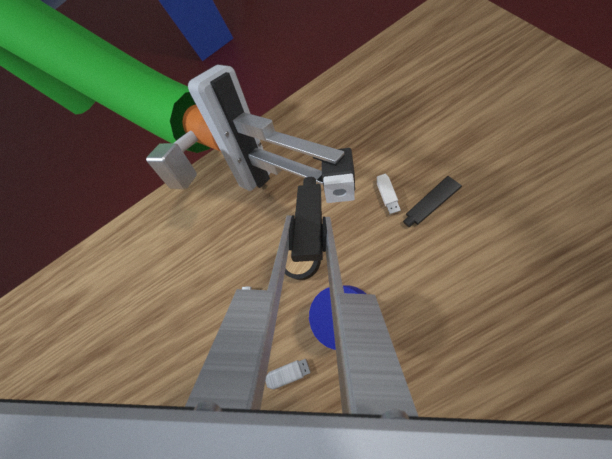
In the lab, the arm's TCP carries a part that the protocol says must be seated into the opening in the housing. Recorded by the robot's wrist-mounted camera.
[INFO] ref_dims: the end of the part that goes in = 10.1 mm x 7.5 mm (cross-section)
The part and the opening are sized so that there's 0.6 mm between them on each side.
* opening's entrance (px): (339,192)
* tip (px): (309,180)
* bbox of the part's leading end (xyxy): [303, 176, 315, 183]
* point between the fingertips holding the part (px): (308,225)
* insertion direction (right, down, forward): [0.03, -0.80, 0.60]
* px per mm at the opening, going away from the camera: 0.9
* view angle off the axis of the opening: 45 deg
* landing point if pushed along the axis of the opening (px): (309,180)
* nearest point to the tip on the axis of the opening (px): (339,193)

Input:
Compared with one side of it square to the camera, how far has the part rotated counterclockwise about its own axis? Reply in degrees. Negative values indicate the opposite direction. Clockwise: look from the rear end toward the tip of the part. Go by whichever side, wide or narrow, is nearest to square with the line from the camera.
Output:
10

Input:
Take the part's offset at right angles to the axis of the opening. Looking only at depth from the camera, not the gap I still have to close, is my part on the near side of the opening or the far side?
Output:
It's on the near side.

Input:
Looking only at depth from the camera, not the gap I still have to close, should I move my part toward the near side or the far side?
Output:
Toward the far side.

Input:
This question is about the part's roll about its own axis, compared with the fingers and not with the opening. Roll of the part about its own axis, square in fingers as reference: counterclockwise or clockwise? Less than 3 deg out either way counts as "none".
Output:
counterclockwise

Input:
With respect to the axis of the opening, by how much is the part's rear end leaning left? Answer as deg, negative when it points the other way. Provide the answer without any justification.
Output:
0
